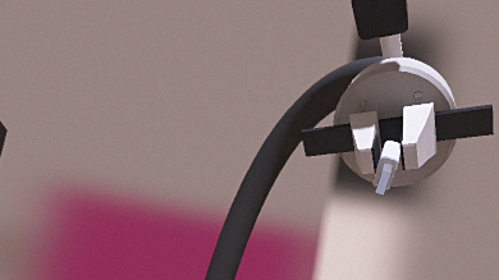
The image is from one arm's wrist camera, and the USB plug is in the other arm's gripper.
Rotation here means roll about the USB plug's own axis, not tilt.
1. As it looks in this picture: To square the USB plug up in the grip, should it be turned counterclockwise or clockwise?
counterclockwise

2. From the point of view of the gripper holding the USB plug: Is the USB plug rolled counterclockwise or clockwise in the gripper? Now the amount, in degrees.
24° counterclockwise
